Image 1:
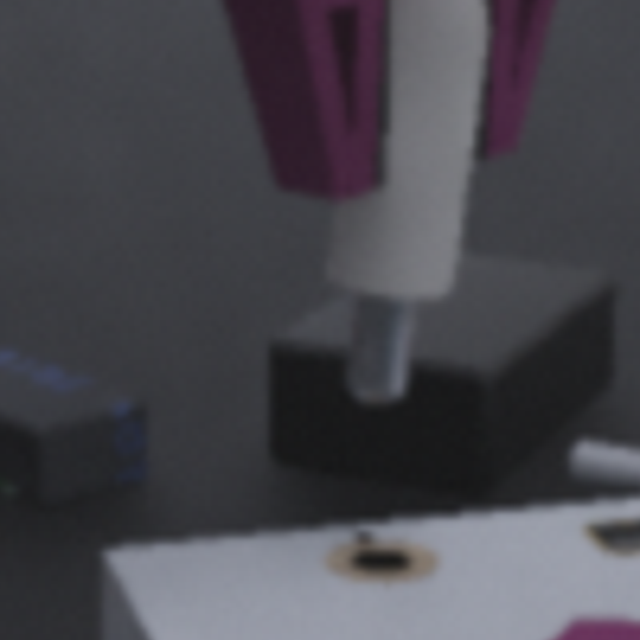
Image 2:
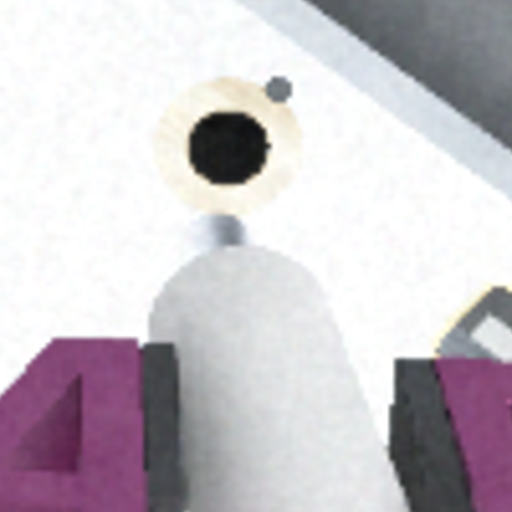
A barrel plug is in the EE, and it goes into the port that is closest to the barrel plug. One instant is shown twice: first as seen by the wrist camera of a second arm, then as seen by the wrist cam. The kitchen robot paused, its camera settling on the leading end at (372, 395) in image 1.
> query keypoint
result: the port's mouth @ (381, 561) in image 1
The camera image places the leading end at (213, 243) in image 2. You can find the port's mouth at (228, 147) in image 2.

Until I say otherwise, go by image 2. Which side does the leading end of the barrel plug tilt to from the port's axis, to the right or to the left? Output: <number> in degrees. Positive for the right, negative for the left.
-6
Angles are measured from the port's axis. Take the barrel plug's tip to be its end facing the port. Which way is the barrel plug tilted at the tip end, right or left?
Left
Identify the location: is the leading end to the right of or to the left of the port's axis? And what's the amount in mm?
left, 1.8 mm
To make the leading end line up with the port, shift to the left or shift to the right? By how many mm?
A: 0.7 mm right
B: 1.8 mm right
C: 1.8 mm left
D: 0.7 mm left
B
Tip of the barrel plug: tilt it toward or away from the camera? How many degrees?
Away, 4°
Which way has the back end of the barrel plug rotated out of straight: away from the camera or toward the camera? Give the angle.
Away from the camera, 4°
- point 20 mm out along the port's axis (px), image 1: (386, 360)
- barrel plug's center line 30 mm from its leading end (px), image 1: (416, 79)
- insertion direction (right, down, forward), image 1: [-0.03, 0.97, 0.23]
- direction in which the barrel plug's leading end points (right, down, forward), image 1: [-0.14, 0.97, 0.17]
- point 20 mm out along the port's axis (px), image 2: (242, 265)
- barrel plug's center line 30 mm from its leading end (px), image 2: (293, 502)
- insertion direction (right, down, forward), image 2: [0.10, -0.29, 0.95]
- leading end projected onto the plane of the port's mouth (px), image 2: (203, 145)
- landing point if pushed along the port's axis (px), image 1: (369, 566)
